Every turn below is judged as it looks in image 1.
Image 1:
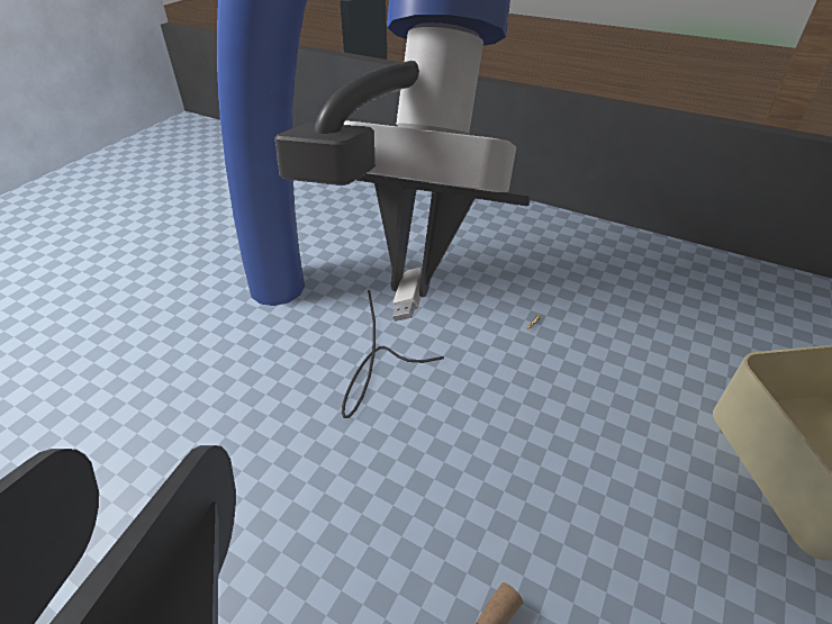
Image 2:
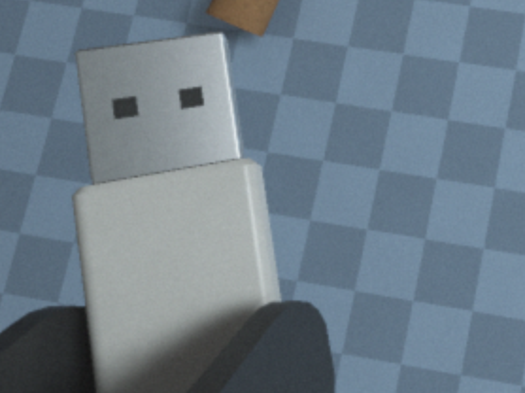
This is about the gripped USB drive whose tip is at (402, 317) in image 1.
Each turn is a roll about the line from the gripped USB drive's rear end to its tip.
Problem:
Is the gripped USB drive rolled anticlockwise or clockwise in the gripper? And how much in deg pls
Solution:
22 degrees anticlockwise
